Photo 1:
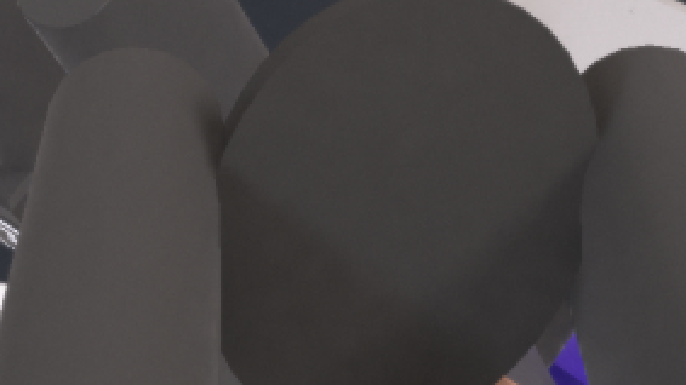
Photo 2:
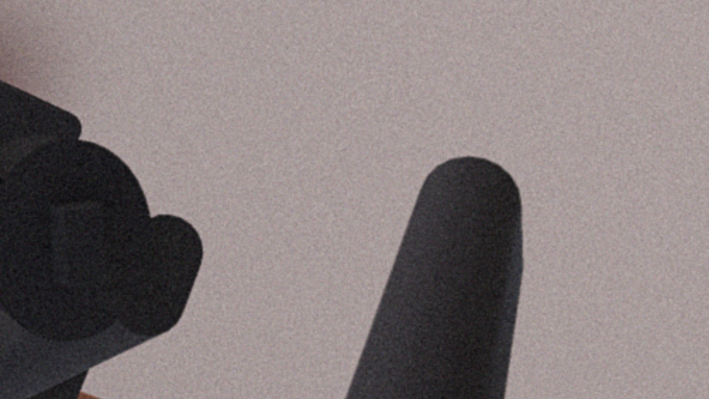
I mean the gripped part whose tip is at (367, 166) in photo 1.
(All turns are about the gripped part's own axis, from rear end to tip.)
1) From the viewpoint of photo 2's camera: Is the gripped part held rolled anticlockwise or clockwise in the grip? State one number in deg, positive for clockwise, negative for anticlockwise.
-31.6

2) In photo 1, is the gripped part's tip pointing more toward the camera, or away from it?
Away

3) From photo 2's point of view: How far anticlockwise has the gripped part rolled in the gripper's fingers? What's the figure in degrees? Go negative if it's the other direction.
31.6
